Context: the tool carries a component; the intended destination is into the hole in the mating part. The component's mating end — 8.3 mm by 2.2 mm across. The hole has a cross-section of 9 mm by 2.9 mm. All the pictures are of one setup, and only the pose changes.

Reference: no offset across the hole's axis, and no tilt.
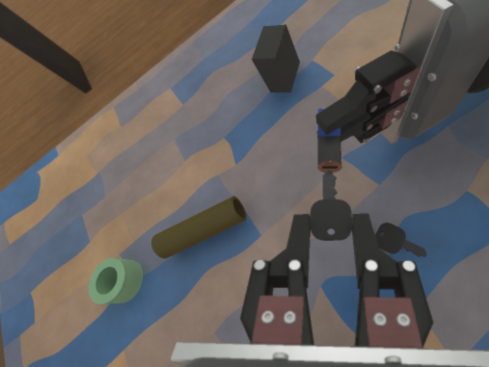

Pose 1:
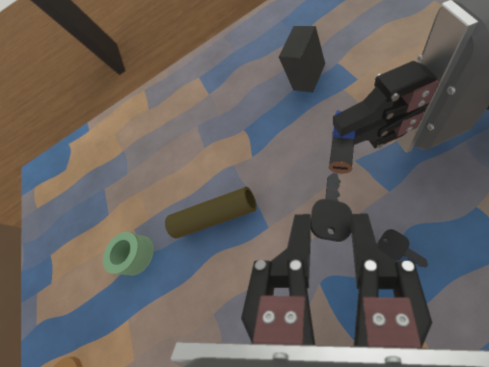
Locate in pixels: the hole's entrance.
(340, 167)

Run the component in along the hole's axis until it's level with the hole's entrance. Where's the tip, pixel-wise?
(335, 165)

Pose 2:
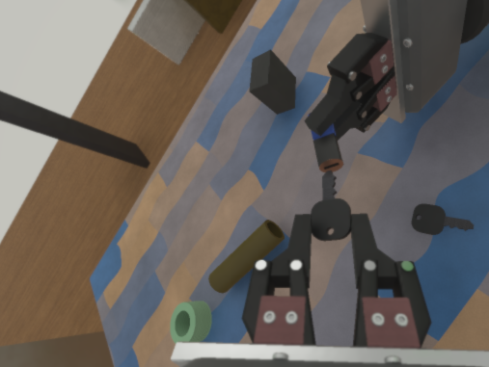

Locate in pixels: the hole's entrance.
(331, 166)

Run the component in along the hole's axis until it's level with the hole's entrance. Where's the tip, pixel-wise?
(328, 167)

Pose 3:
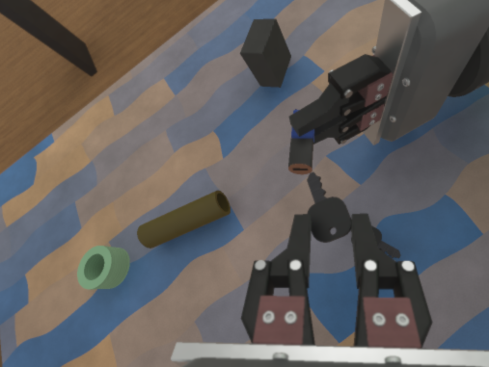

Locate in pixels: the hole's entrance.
(300, 169)

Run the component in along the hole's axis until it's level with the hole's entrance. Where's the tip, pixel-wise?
(312, 167)

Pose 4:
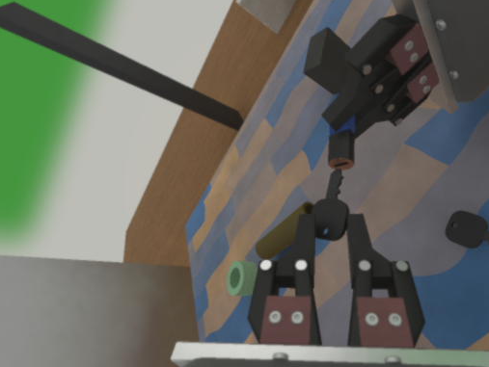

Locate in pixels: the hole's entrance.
(341, 164)

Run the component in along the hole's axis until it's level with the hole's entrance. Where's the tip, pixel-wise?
(339, 165)

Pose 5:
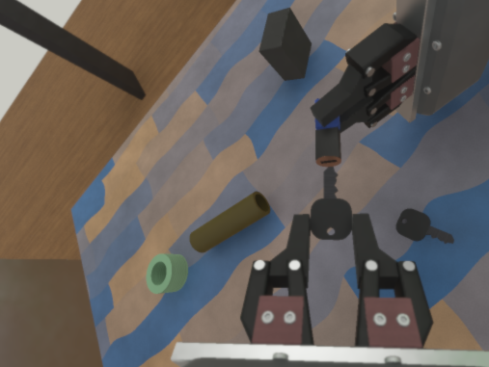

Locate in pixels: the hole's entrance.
(328, 161)

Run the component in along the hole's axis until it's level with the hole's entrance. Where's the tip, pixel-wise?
(331, 162)

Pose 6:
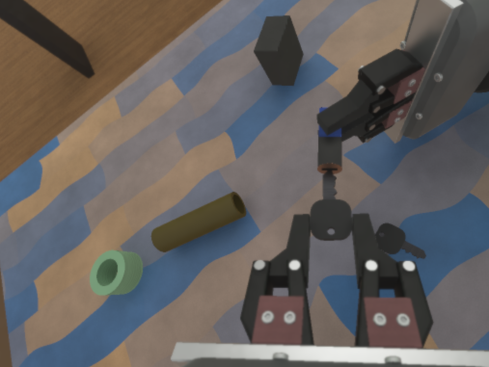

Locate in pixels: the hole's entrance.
(329, 169)

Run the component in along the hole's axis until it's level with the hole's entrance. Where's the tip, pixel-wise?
(329, 170)

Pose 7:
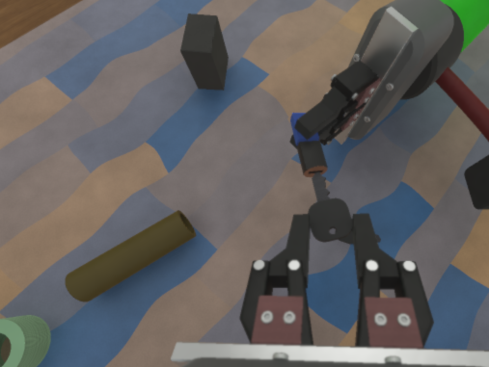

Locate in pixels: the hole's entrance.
(315, 171)

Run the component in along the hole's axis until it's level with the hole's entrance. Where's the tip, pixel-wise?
(316, 170)
